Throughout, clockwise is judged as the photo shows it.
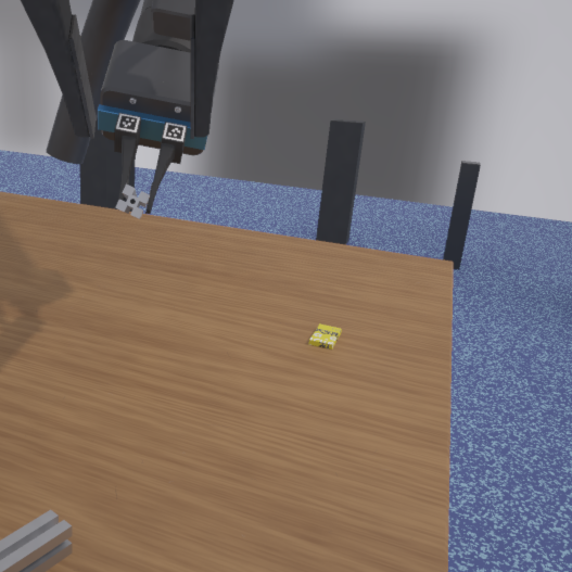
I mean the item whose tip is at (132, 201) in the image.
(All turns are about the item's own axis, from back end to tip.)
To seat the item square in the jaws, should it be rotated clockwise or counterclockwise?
counterclockwise
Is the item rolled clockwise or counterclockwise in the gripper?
clockwise
